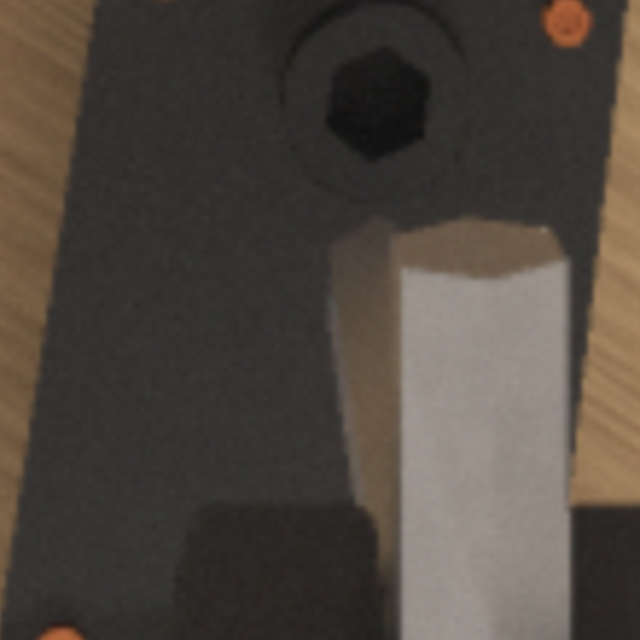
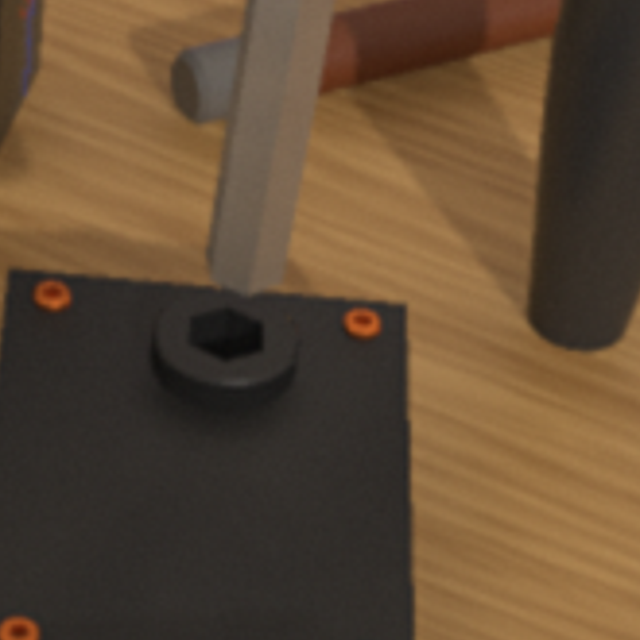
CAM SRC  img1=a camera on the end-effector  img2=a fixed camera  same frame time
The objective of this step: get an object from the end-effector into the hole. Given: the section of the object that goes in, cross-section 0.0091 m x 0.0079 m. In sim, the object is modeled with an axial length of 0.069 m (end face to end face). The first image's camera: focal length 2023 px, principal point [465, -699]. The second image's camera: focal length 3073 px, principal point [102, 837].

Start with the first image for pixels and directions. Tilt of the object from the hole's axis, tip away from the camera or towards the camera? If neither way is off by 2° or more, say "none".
none
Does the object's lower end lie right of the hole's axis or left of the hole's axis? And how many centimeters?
Left, 0.23 cm
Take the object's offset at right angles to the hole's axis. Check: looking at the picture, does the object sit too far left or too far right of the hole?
Too far left
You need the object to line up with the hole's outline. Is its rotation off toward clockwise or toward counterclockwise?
It's off toward counterclockwise.
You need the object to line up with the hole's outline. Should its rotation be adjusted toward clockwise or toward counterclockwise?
It should be adjusted toward clockwise.
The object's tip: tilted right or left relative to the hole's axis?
Left
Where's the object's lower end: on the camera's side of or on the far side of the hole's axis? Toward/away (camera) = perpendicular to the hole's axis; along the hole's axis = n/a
Far side
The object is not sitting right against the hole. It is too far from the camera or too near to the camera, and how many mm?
Too far from the camera, by 8.5 mm.
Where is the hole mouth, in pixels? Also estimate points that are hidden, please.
[378, 103]
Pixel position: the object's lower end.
[377, 273]
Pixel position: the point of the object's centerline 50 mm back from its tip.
[447, 595]
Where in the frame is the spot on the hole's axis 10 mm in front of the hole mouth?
[384, 135]
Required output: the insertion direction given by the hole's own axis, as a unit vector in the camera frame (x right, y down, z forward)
[-0.09, 0.13, 0.99]
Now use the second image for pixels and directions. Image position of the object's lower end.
[243, 272]
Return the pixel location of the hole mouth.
[226, 334]
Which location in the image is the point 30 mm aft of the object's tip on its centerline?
[283, 38]
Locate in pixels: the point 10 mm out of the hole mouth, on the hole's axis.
[236, 264]
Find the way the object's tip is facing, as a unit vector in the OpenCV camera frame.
[-0.10, 0.65, 0.75]
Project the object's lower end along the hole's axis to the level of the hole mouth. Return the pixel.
[227, 384]
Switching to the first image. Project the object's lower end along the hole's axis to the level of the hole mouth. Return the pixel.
[368, 209]
